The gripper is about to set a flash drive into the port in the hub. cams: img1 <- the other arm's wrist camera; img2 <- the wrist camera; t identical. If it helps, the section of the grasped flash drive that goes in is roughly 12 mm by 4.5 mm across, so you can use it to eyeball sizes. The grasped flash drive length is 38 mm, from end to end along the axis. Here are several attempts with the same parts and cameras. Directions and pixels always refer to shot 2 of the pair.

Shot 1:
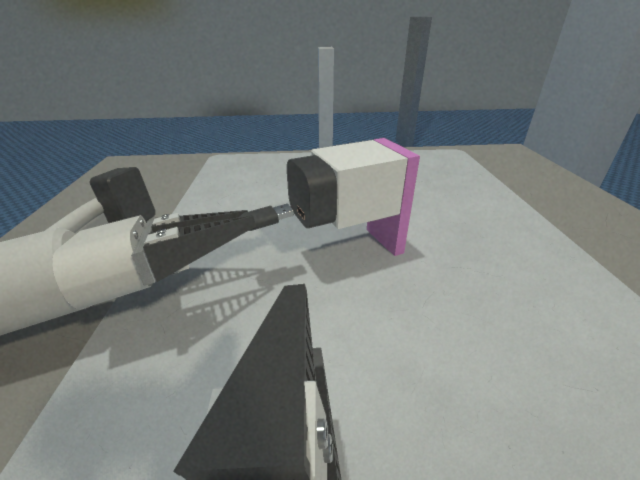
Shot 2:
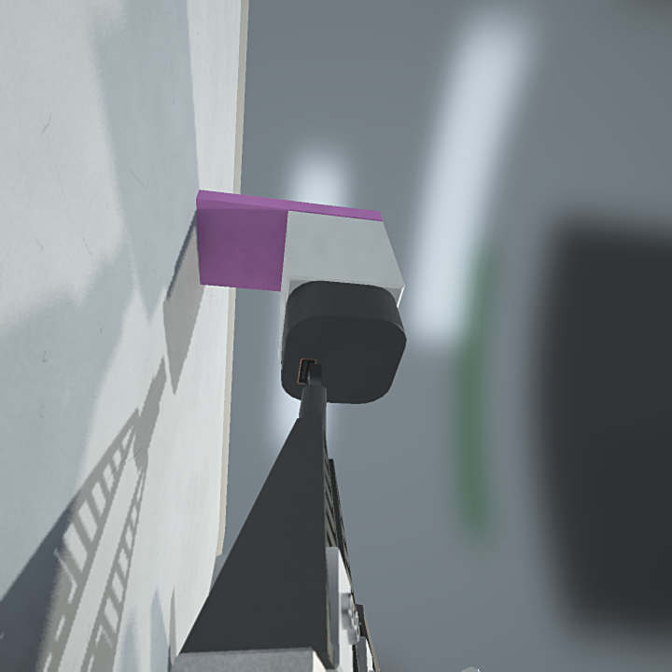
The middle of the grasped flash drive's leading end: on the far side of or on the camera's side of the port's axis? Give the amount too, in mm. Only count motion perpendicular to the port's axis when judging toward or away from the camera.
Camera's side, 4.1 mm
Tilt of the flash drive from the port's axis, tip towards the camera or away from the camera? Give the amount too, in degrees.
Away, 1°
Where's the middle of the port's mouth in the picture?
(306, 371)

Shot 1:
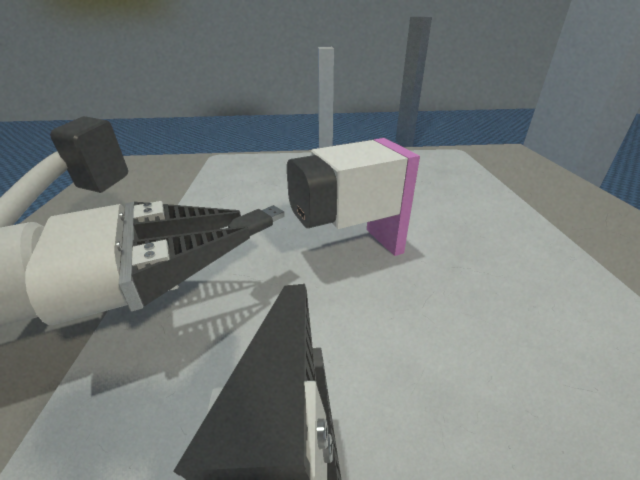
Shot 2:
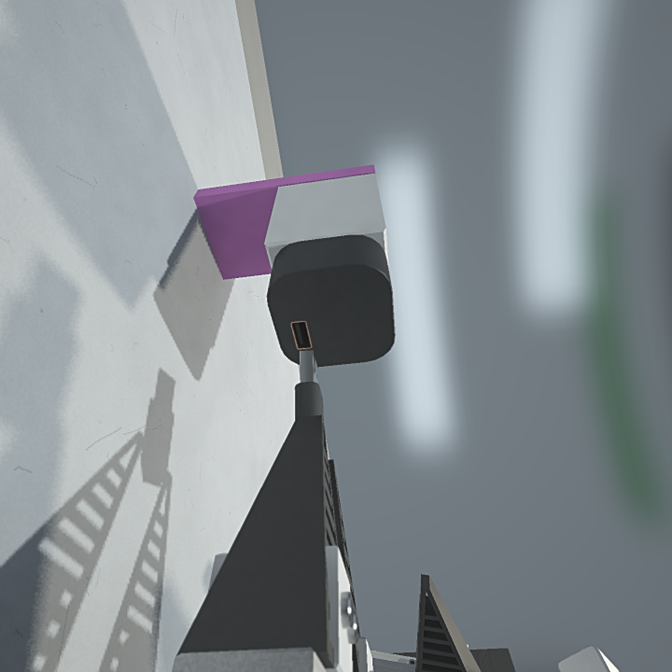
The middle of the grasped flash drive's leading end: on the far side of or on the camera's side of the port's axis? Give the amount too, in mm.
Camera's side, 3.4 mm
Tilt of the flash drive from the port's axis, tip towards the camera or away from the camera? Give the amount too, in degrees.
Towards, 21°
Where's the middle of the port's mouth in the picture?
(301, 335)

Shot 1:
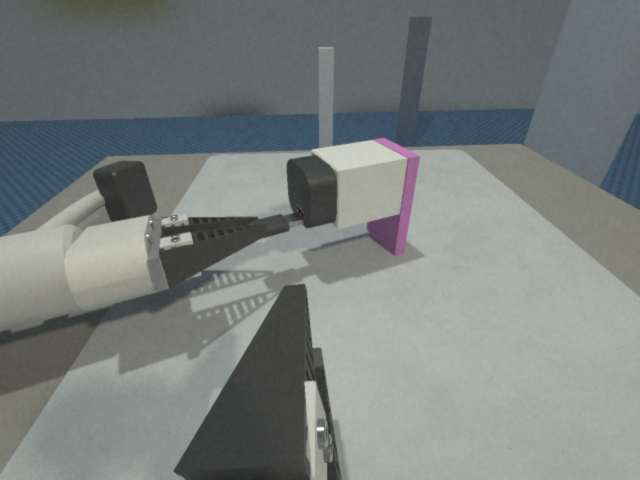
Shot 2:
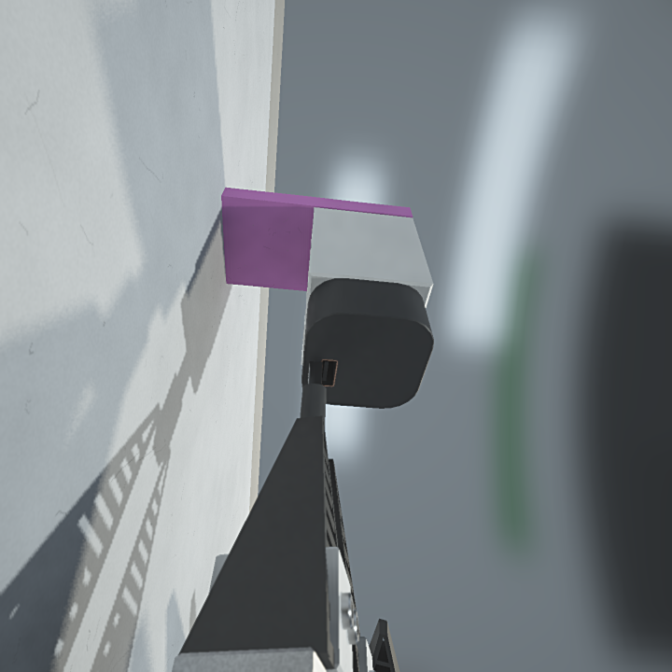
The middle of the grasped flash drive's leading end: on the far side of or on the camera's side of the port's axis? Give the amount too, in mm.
Camera's side, 0.4 mm
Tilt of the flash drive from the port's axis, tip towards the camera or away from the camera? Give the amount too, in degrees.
Towards, 2°
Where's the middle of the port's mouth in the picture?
(327, 373)

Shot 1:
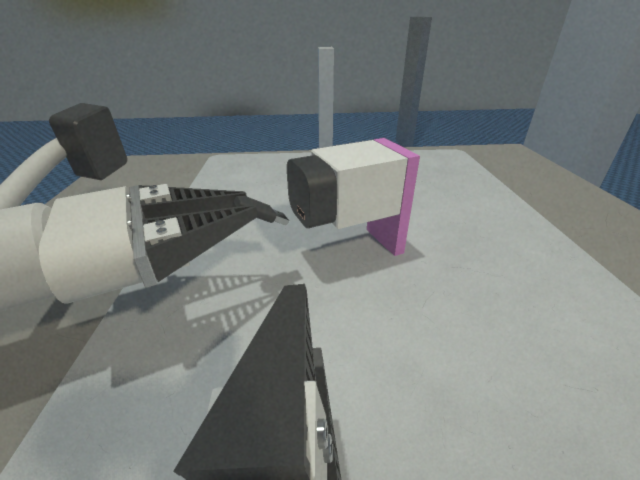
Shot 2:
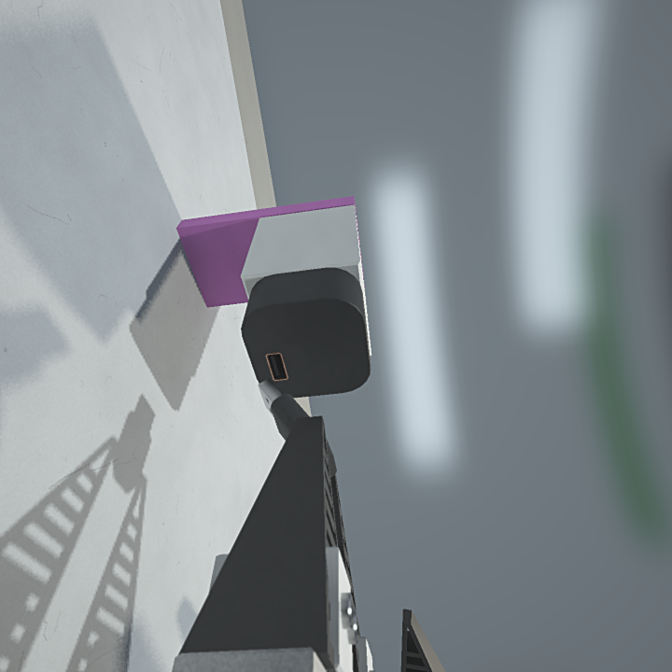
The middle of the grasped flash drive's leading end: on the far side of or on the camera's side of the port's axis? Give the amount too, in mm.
Far side, 1.3 mm
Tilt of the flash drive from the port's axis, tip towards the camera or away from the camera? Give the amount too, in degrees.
Away, 11°
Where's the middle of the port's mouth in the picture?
(277, 367)
